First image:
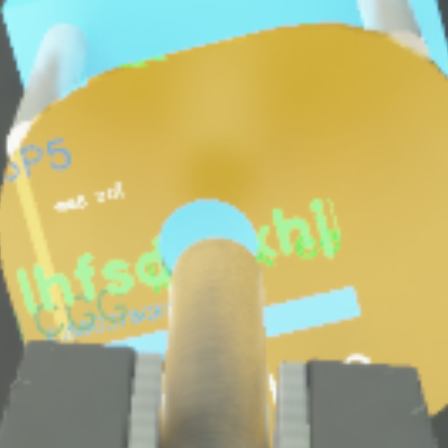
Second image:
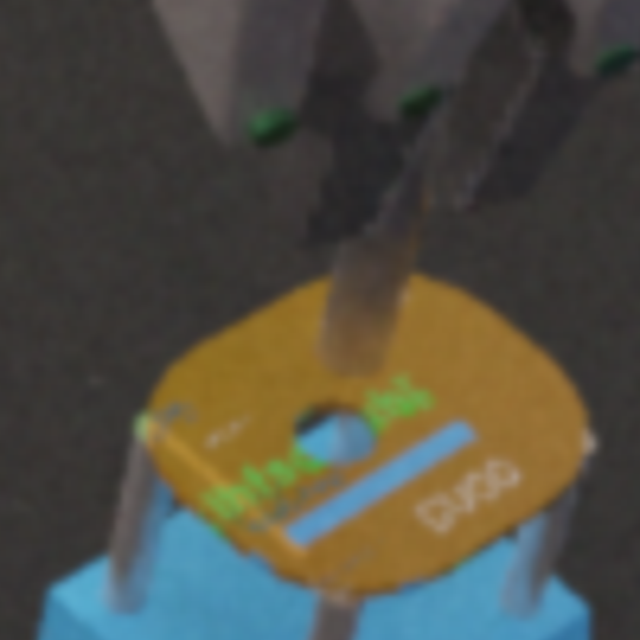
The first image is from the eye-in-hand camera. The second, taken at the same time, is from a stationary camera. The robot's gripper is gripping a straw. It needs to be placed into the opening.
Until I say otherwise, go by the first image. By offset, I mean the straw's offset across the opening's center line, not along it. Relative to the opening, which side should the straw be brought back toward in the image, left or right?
Left
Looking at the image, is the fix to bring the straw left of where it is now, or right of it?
The fix is to bring it left.
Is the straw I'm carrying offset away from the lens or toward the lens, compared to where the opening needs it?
It's offset toward the lens.
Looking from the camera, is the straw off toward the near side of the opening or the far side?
Near side
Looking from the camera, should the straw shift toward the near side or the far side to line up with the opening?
Far side
